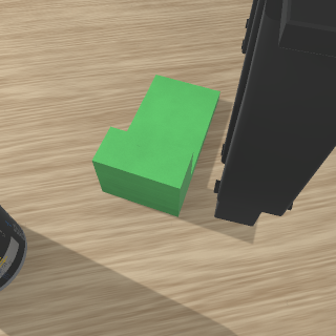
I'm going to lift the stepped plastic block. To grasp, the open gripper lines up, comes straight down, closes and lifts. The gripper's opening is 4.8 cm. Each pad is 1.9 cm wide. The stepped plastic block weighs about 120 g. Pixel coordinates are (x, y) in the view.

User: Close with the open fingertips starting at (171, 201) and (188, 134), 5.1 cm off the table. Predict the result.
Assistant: The fingers miss it, and close on air.
